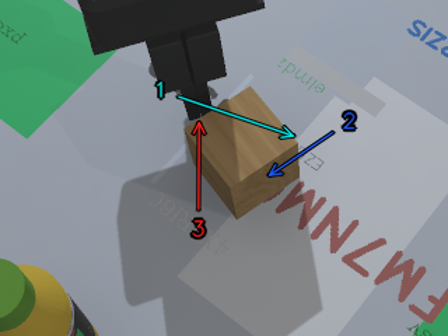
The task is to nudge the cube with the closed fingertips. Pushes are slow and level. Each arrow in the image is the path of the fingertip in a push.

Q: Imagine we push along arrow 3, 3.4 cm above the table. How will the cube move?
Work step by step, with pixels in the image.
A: The push goes from [198, 209] to [199, 122].
In the image, it goes mostly up.
The center of mass is at [243, 153]. Projected to the push's height, it's at [242, 144].
The push's line passes left of the center of mass.
Pushing up, left of the center of mass, turns it clockwise.
Answer: It slides, and turns clockwise by about 25° (seen from above).
